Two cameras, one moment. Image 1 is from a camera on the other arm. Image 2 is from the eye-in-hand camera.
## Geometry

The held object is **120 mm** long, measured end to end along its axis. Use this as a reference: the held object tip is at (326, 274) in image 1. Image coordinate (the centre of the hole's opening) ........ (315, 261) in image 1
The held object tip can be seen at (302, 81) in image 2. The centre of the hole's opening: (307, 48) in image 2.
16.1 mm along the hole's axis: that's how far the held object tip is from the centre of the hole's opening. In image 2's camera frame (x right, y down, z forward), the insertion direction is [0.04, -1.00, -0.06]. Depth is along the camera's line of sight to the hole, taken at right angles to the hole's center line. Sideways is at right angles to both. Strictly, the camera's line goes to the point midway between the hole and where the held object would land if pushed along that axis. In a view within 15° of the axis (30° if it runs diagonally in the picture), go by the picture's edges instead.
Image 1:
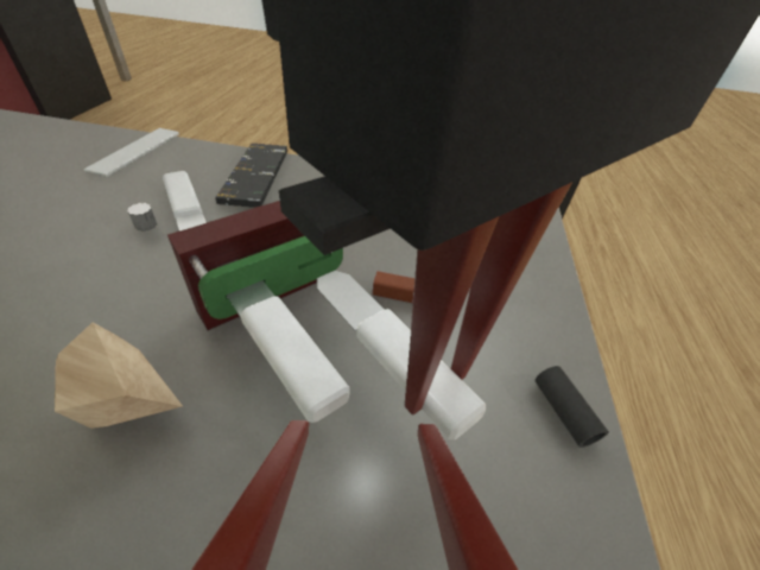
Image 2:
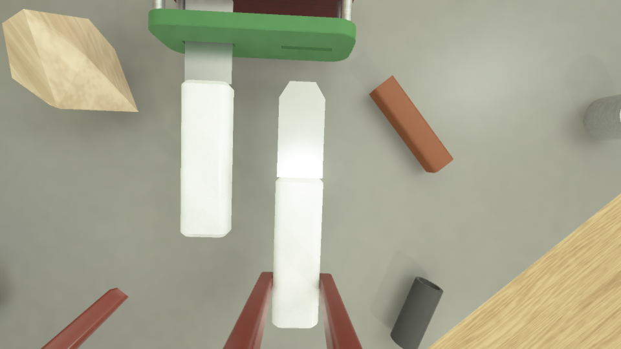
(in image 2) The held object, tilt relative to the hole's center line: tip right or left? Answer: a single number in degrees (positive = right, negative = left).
-0.1

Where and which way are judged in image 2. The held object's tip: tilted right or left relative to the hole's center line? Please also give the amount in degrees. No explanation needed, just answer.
left, 0.1°

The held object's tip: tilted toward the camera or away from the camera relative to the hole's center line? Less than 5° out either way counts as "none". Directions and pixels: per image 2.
none

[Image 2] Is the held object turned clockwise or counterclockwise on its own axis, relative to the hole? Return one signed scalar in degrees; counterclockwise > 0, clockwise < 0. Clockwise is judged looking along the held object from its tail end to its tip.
0.2

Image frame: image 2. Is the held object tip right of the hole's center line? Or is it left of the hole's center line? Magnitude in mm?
left, 2 mm
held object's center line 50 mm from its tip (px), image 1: (375, 325)
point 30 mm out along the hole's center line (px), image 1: (341, 288)
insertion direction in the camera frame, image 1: [-0.61, -0.58, 0.54]
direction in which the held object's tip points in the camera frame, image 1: [-0.61, -0.57, 0.54]
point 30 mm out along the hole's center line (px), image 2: (304, 111)
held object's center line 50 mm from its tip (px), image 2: (299, 184)
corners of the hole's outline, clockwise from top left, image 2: (281, 45), (332, 48), (332, 51), (281, 48)
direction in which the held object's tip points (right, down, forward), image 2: [0.04, -1.00, -0.06]
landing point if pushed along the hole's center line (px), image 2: (304, 47)
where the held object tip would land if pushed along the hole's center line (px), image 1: (313, 260)

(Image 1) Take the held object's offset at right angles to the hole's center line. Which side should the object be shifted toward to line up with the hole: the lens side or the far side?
the far side

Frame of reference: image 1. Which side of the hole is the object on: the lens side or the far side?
the lens side
